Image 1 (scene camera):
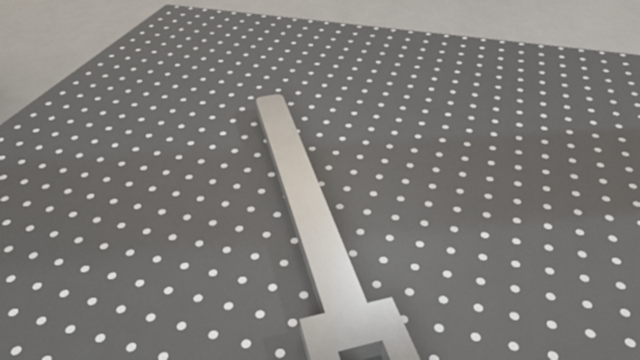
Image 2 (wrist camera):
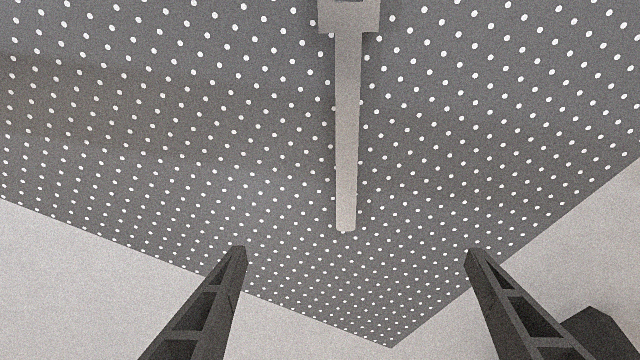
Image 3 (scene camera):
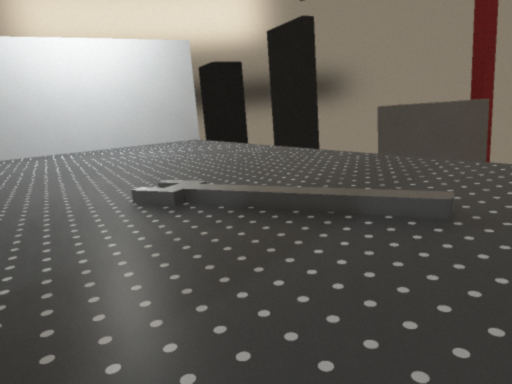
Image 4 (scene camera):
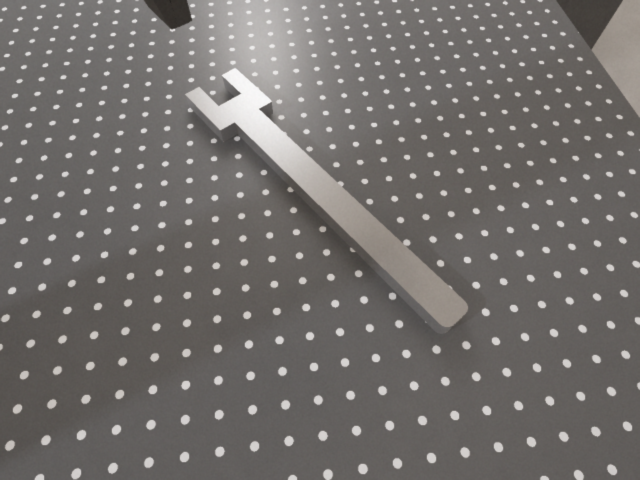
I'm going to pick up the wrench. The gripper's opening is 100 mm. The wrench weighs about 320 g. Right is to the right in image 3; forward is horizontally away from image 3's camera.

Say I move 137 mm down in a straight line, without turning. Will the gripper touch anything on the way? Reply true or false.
true
